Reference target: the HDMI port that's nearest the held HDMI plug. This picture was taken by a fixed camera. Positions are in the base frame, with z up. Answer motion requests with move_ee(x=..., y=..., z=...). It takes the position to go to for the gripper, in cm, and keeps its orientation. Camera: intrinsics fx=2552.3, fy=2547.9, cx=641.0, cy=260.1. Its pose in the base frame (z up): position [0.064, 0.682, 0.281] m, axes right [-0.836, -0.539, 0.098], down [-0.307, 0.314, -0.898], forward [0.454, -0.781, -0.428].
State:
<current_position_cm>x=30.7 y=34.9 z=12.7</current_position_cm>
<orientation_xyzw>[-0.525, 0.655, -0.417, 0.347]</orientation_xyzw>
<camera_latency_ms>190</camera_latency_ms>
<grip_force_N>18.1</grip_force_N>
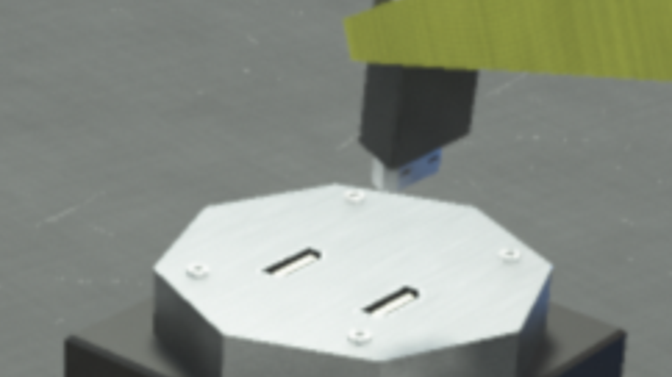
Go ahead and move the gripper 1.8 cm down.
move_ee(x=30.7, y=34.9, z=10.9)
